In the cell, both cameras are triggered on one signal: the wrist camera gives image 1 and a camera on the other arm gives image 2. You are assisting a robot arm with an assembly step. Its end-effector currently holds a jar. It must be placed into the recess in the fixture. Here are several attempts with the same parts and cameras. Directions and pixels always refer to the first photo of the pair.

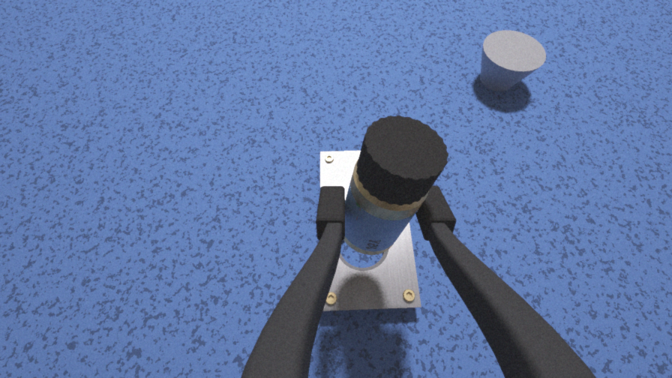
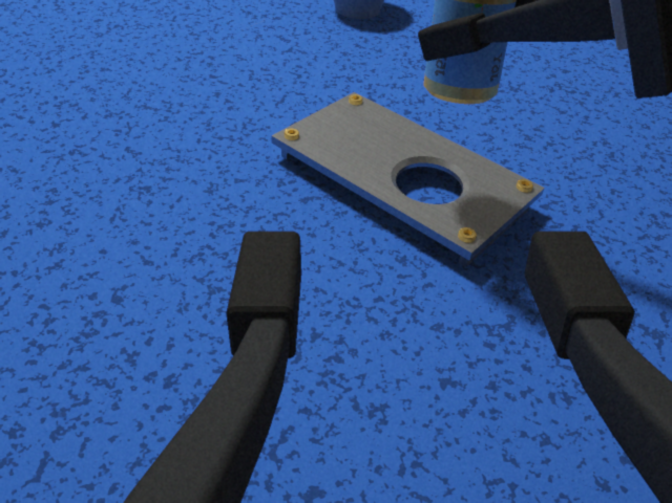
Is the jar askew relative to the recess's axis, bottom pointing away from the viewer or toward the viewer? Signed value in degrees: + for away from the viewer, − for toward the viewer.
-10
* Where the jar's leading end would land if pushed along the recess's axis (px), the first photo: [362, 251]

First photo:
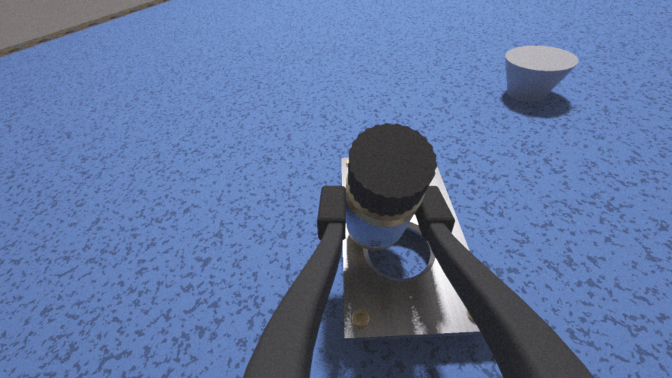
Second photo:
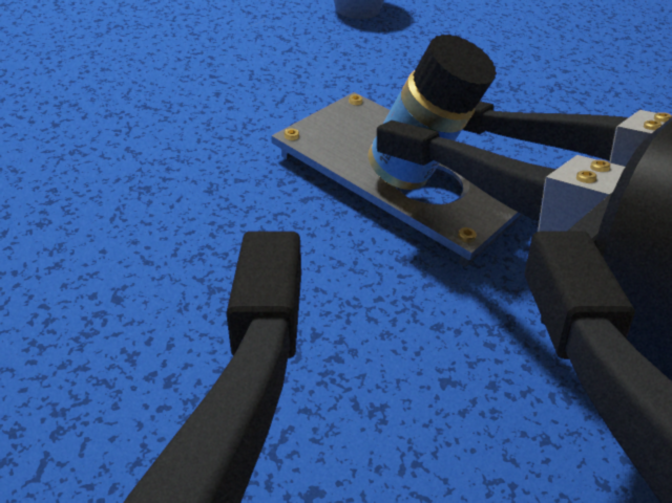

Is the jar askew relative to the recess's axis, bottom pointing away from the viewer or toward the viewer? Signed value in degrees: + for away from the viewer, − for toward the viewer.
17
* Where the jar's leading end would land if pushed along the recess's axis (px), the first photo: [374, 230]

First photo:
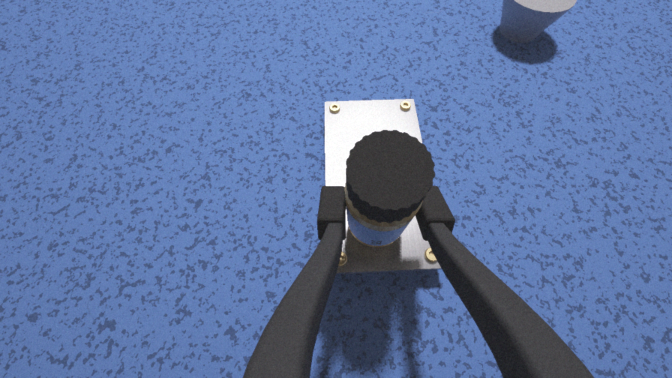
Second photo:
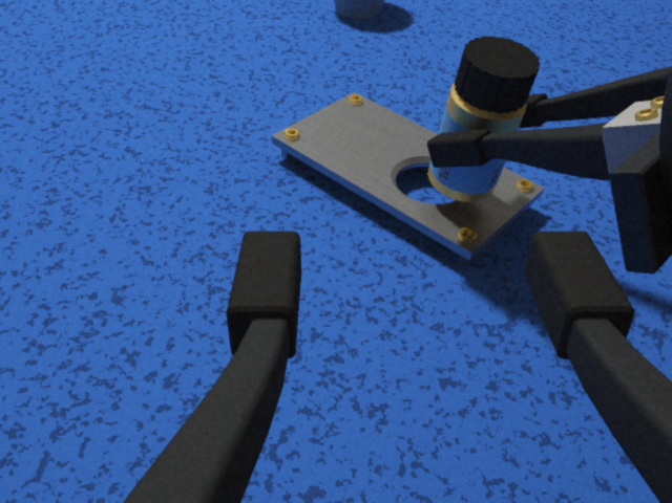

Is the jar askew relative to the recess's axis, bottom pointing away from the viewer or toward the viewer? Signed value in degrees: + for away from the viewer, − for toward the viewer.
5
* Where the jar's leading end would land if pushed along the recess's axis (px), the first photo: [374, 224]

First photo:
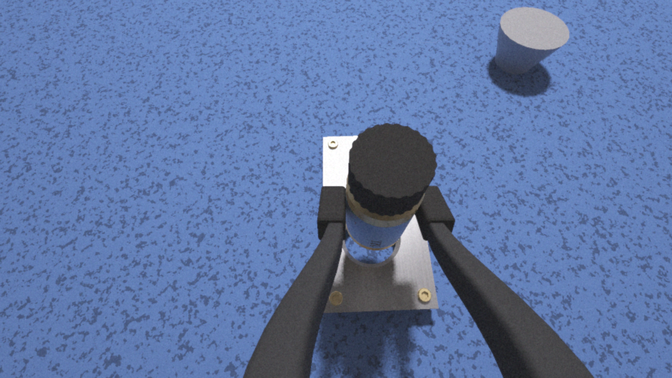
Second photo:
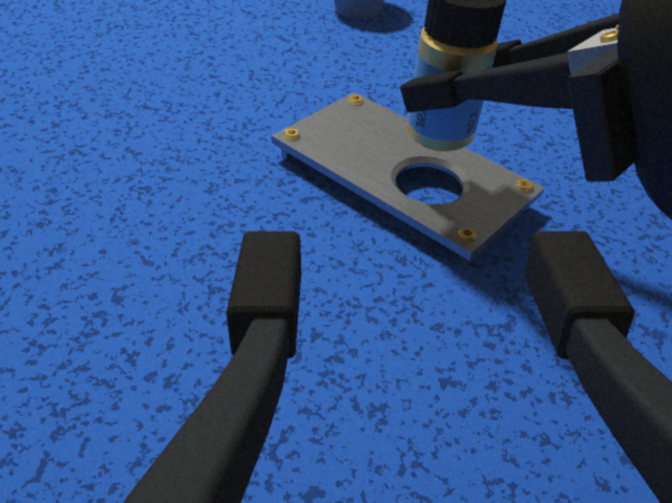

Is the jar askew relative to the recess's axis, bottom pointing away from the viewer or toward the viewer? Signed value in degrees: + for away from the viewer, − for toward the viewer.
0
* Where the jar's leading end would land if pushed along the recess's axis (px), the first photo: [370, 236]

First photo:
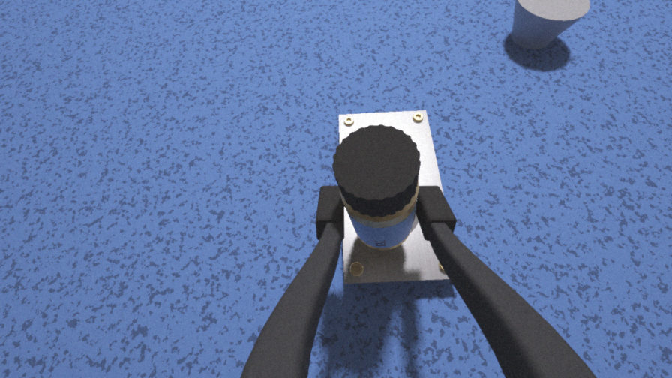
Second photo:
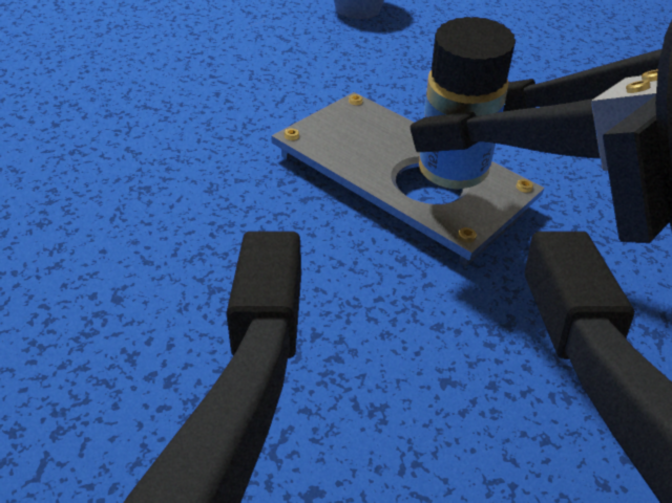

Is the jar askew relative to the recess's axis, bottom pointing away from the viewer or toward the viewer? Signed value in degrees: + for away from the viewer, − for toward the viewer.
3
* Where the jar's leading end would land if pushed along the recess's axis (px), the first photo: [380, 232]

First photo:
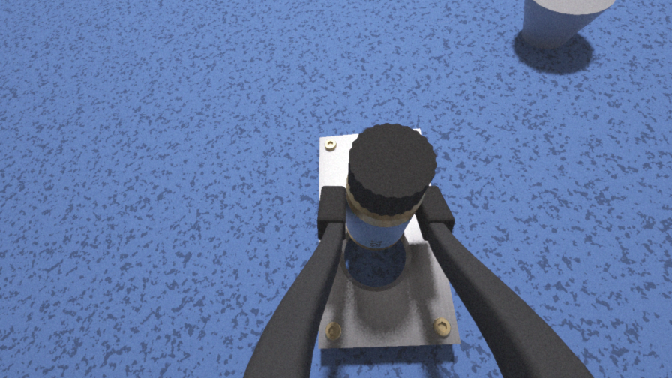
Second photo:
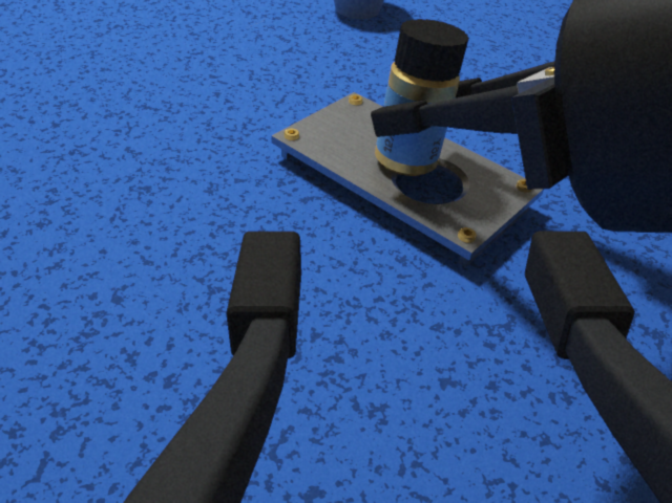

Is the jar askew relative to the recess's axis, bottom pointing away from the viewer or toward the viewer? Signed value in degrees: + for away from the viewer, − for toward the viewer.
0
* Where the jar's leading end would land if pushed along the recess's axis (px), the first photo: [374, 224]
